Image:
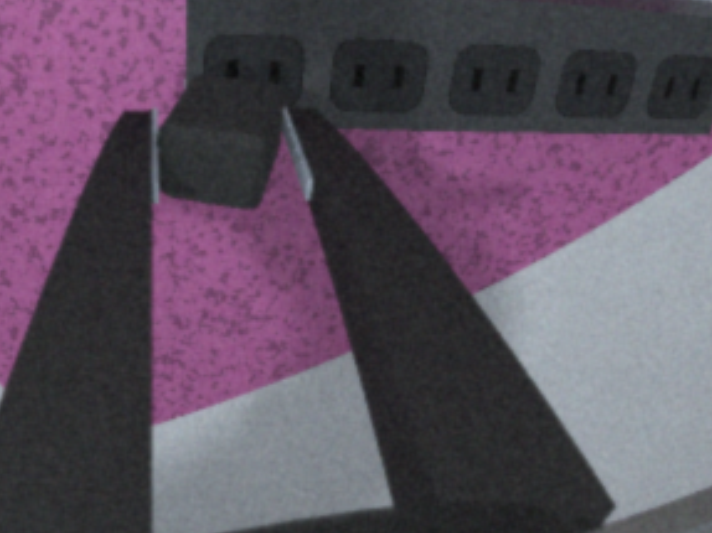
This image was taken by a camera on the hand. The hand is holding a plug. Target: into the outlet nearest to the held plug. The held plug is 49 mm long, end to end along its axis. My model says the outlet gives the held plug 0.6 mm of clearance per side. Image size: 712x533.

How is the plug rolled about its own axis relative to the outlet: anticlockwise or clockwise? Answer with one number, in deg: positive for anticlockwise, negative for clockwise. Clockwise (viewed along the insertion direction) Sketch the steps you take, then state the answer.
Across its tip, its midline runs from (225, 79) to (274, 85)
Matched to the outlet, that would run from (225, 79) to (274, 85)
So it's rolled about 0°
Answer: 0
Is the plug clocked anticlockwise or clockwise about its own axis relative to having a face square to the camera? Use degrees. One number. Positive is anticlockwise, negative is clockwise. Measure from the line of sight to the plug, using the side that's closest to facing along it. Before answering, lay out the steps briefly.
Across its tip, its midline runs from (225, 79) to (274, 85)
Square to the camera, that would run from (227, 71) to (272, 92)
So it's rolled about 20° anticlockwise
Answer: 20
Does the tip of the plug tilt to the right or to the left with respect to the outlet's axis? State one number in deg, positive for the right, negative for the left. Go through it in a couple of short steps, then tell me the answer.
Tip at (250, 82)
30 mm back along its center line: (226, 132)
If it were straight, that would be at (253, 133)
The difference has a component of 26.4 px to the left
At about 4.1 px/mm, that's 26.4 / 4.1 = 6.4 mm
Its tail end leans asin(6.4 / 30) = 12° that way, so its tip points to the right
Answer: 12
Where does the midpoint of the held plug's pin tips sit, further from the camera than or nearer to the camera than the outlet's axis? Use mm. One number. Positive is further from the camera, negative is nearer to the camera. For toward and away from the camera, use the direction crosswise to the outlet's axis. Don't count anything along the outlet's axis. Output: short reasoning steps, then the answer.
Tip at (250, 82), outlet at (253, 72)
Gap along the axis ≈ 13.7 mm
Pushed straight in, it lands at (249, 63)
Its miss has a component of 10.1 px nearer to the camera
Scale that way ≈ 3.05 px/mm
Offset = 10.1 / 3.05 = 3.3 mm
Answer: -3.3
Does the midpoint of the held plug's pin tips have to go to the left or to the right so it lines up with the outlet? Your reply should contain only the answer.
right
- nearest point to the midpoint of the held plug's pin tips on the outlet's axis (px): (255, 92)
